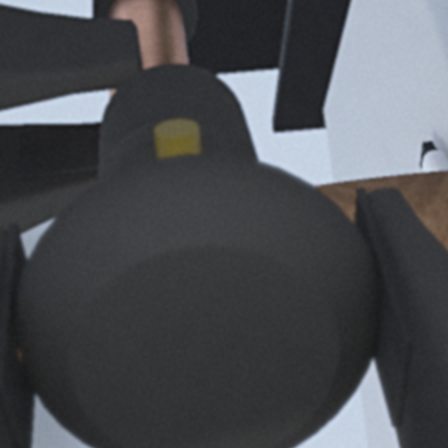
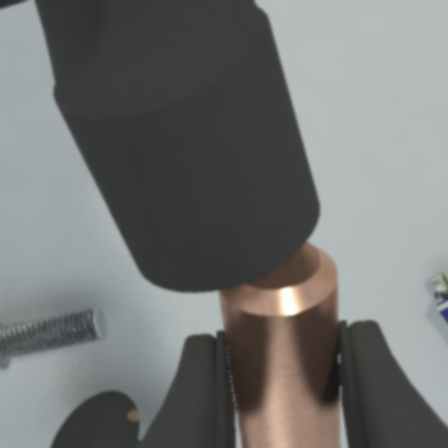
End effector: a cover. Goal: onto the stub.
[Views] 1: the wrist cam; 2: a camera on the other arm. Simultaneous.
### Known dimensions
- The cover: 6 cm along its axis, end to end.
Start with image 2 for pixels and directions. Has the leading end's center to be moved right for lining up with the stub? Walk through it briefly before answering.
Leading end at [227, 230], stub at [276, 261]
Gap along the axis ≈ 2.4 mm
Pushed straight on, it lands at [229, 247]
Its miss has a component of 44.7 px left
Scale that way ≈ 8.44 px/mm
Offset = 44.7 / 8.44 = 5.3 mm
Answer: yes
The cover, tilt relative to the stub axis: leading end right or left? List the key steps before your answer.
Leading end at [227, 230]
20 mm back along its center line: [165, 68]
If it were straight, that would be at [204, 62]
The difference has a component of 40.2 px left
At about 10.0 px/mm, that's 40.2 / 10.0 = 4.0 mm
Its back end leans asin(4.0 / 20) = 12° that way, so its leading end points right
Answer: right
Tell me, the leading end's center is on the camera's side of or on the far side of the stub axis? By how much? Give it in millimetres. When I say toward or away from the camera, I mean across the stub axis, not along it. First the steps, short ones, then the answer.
Image 2: leading end at [227, 230], stub at [276, 261]
Image 1: leading end at [173, 134], stub at [154, 156]
Let g be the gap along the axis, d the offset away from image 2's camera, and s the offset to the right in image 2
s ≈ -5.3 mm
In image 2 it looks 4.0 mm out along the axis: 0.8 g + 0.6 d + 0.02 s = 4.0
In image 1 it looks 3.2 mm across the axis (right is positive): 1.0 d + 0.08 s = 3.2
Solving: g = 2.4 mm, d = 3.6 mm
Answer: far side, 3.6 mm
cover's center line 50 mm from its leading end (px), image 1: [198, 310]
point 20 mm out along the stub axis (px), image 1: [160, 237]
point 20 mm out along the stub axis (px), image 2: [262, 98]
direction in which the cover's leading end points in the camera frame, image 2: [0.24, 0.65, 0.72]
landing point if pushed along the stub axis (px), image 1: [173, 126]
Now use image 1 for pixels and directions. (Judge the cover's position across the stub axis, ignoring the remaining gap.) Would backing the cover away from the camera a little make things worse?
No
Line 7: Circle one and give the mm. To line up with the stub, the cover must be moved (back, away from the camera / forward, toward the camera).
Back, away from the camera, 5.5 mm
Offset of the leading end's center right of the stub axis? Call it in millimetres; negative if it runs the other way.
3.3
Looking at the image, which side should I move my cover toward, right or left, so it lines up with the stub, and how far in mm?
Left, 3.3 mm
